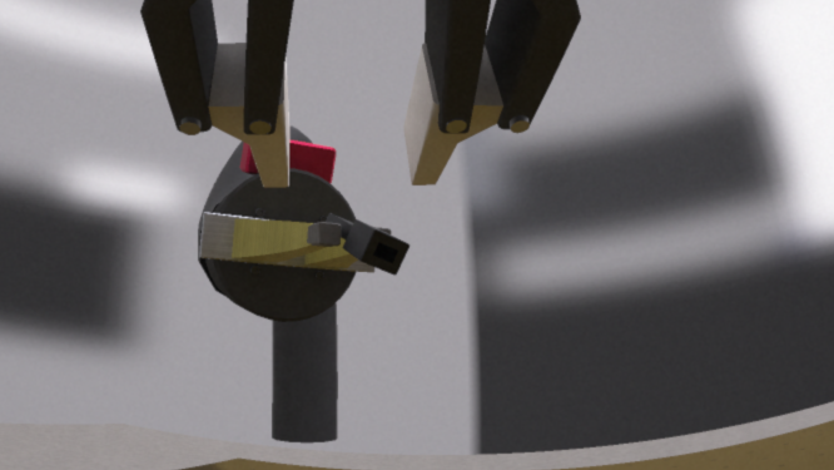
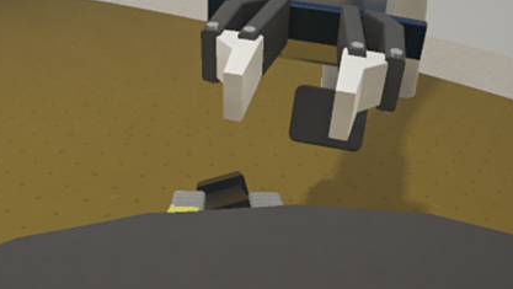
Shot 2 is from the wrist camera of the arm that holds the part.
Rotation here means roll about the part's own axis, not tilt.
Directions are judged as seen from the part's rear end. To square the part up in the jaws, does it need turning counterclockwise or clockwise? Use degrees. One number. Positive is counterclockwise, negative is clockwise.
-16.9
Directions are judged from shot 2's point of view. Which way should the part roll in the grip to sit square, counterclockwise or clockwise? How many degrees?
16.9° clockwise
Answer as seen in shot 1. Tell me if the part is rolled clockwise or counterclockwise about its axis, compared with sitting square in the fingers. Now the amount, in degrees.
16.9° clockwise
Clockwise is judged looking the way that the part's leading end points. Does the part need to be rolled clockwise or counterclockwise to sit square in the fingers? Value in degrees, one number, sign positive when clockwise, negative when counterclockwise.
16.9
